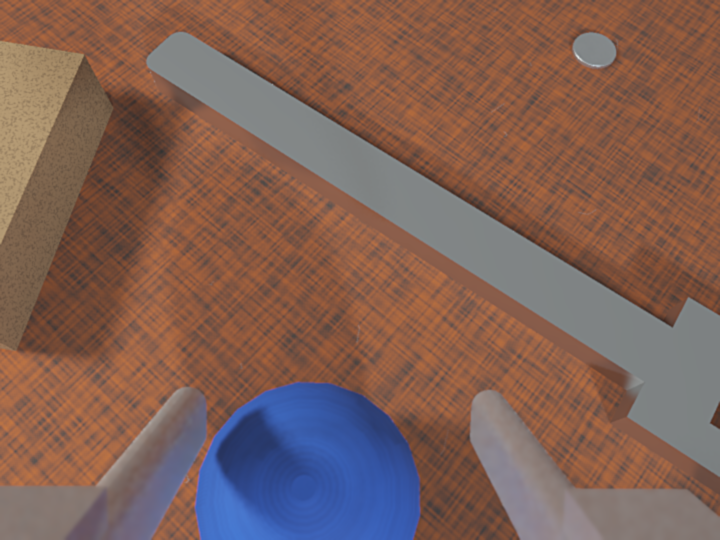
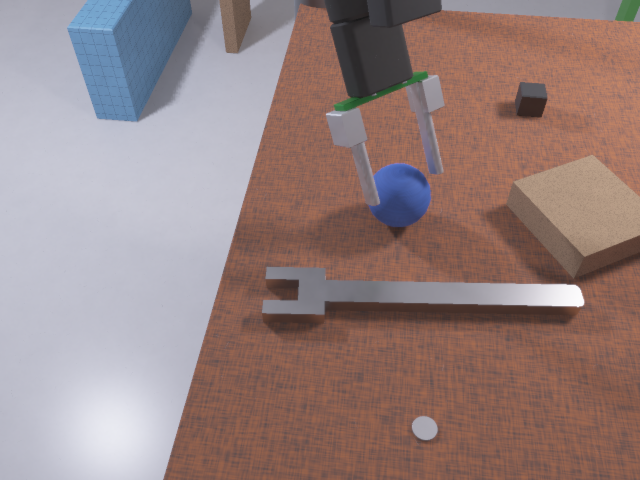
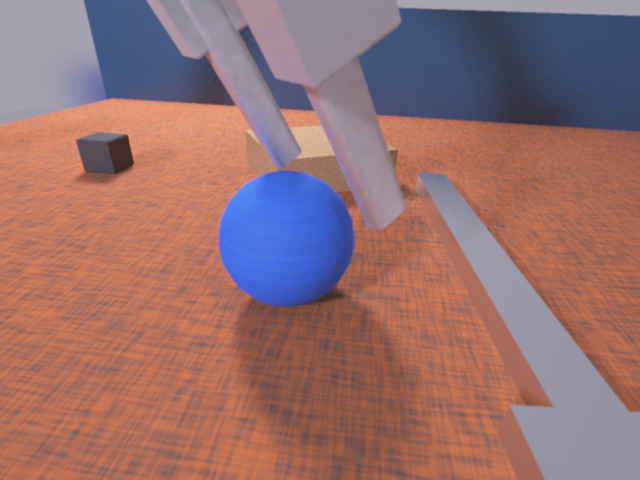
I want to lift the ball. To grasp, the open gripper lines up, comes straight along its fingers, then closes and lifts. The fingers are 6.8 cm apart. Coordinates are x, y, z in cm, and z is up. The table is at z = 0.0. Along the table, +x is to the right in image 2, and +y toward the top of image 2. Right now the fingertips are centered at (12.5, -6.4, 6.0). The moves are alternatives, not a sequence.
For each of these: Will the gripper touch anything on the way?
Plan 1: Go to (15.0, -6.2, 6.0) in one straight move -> No
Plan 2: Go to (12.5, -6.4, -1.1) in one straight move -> Yes
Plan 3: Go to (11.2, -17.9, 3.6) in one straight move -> No
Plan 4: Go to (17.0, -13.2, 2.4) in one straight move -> No
